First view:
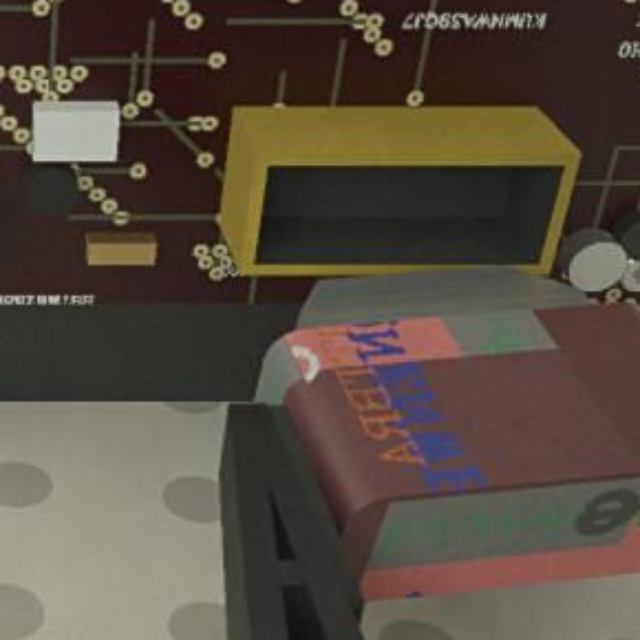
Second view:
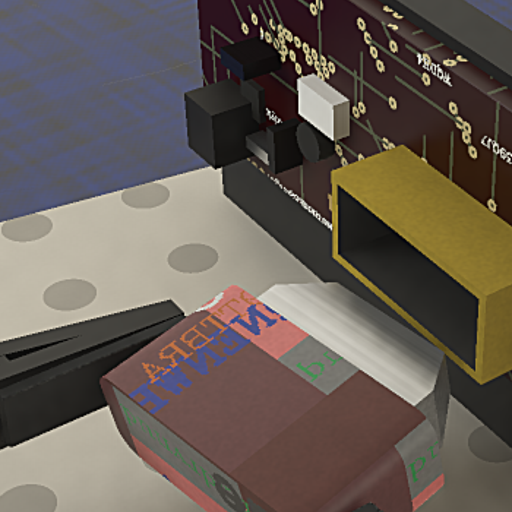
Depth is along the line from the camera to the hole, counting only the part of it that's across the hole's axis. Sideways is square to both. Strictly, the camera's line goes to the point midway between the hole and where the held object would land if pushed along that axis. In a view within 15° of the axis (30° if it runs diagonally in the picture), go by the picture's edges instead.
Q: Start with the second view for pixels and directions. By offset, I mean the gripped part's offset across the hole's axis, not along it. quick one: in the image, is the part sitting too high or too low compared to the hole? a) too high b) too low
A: b
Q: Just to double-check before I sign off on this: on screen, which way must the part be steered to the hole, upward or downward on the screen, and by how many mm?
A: Upward, 7.1 mm
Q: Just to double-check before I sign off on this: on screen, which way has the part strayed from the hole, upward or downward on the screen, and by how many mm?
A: Downward, 7.1 mm
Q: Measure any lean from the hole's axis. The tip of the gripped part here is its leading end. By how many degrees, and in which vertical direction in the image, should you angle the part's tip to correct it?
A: 13° down
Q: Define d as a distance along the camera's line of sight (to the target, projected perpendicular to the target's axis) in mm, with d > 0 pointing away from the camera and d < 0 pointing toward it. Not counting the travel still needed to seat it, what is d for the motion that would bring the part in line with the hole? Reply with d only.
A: -6.2
